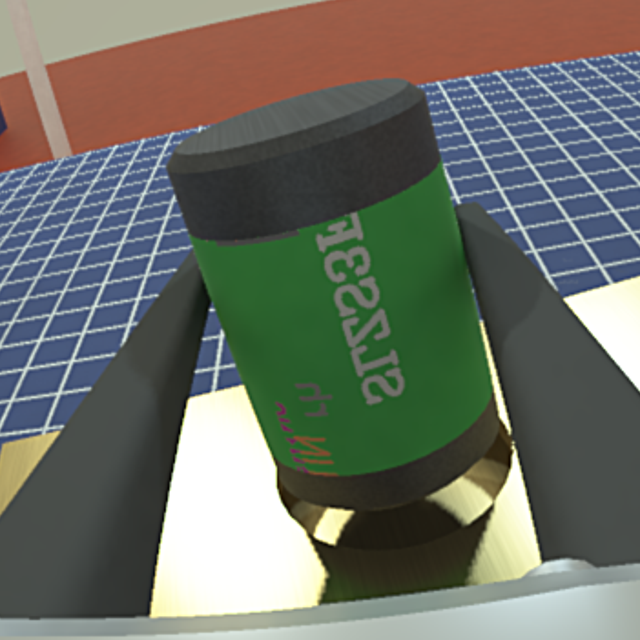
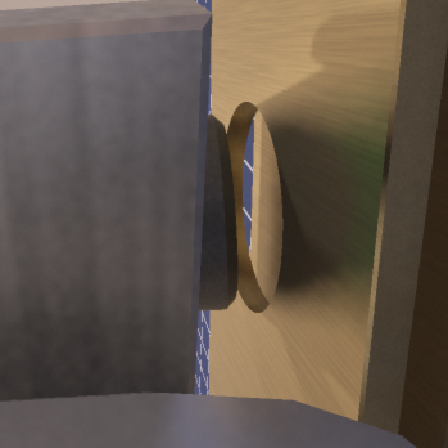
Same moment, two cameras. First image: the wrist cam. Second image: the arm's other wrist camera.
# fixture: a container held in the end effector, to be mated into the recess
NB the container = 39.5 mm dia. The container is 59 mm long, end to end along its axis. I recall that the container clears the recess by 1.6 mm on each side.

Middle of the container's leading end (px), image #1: [389, 444]
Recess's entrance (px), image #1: [392, 458]
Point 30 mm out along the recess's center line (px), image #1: [364, 318]
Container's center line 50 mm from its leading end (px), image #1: [307, 169]
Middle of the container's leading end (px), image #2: [227, 211]
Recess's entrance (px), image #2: [246, 207]
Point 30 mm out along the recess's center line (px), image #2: [100, 217]
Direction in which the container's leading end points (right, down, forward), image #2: [0.98, -0.07, -0.18]
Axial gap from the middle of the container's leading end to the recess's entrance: 4.1 mm
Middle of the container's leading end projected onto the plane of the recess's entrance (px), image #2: [247, 210]
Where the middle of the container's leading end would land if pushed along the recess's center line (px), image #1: [392, 461]

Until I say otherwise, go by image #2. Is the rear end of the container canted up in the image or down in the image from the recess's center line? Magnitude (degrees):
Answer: Down, 1°

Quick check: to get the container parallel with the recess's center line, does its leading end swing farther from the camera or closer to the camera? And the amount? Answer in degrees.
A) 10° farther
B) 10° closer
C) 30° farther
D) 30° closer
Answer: A

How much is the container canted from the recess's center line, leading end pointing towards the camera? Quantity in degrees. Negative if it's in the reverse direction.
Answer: +10
